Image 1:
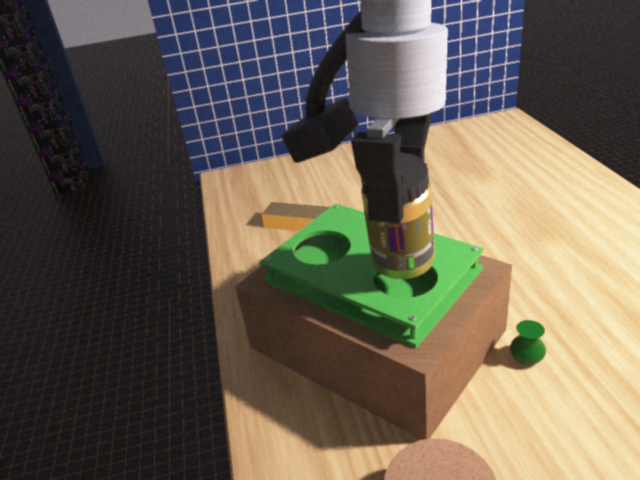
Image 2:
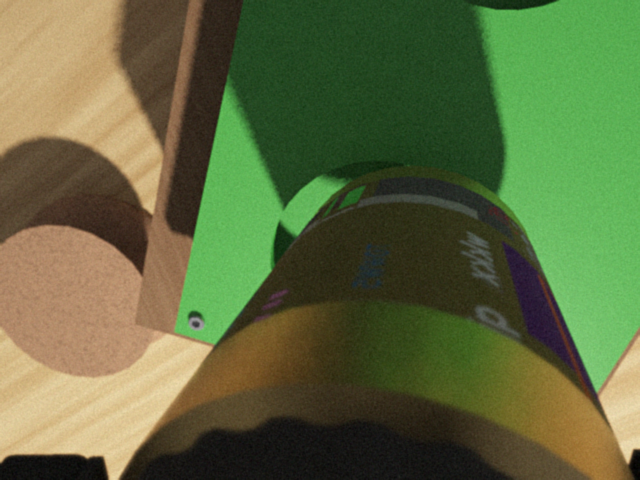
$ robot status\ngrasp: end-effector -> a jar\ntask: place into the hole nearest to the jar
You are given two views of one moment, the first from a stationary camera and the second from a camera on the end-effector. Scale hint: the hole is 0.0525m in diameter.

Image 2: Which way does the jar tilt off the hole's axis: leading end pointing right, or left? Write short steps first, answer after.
Leading end at [411, 277]
50 mm back along its center line: [388, 442]
If it were straight, that would be at [443, 450]
The difference has a component of 53.7 px left
At about 7.9 px/mm, that's 53.7 / 7.9 = 6.8 mm
Its rear end leans asin(6.8 / 50) = 8° that way, so its leading end points right
Answer: Right
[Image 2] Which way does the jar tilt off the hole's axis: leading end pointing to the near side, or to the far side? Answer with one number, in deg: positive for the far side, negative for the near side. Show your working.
If it were straight, the jar would be seen about 27° from end-on
It's seen about 25° from end-on
Its rear end leans 27 - 25 = 2° to the near side, so its leading end points to the far side
Answer: +2
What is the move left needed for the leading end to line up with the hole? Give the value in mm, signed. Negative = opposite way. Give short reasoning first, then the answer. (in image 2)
Leading end at [411, 277], hole at [375, 265]
Gap along the axis ≈ 12.7 mm
Pushed straight in, it lands at [407, 254]
Its miss has a component of 33.1 px right
Scale that way ≈ 4.12 px/mm
Offset = 33.1 / 4.12 = 8.0 mm
Answer: +8.0
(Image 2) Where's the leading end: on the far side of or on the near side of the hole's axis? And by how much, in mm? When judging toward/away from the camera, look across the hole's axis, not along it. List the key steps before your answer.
Image 2: leading end at [411, 277], hole at [375, 265]
Image 1: leading end at [403, 258], hole at [405, 276]
Let g be the gap along the axis, d the offset away from image 2's camera, and s the offset to the right in image 2
s ≈ 8.0 mm
In image 2 it looks 2.9 mm out along the axis: 0.42 g + 0.91 d - 0.07 s = 2.9
In image 1 it looks 15.0 mm out along the axis: 0.78 g - 0.09 d + 0.61 s = 15.0
Solving: g = 12.7 mm, d = -2.1 mm
Answer: 2.1 mm to the near side
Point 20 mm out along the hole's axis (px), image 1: [404, 257]
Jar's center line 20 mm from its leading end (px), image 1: [401, 240]
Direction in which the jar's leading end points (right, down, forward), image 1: [0.17, 0.74, 0.65]
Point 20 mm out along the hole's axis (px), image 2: [376, 305]
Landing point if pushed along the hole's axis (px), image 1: [403, 270]
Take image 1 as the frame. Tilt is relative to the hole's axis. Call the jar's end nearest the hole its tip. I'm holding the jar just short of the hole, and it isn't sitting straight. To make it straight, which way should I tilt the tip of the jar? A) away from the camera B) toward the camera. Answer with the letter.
B
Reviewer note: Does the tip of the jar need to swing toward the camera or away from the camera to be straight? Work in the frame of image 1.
The tip needs to swing 8° toward the camera.
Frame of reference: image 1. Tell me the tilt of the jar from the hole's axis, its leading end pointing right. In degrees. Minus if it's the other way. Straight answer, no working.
+3
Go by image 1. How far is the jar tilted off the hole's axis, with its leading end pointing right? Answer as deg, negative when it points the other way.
+3
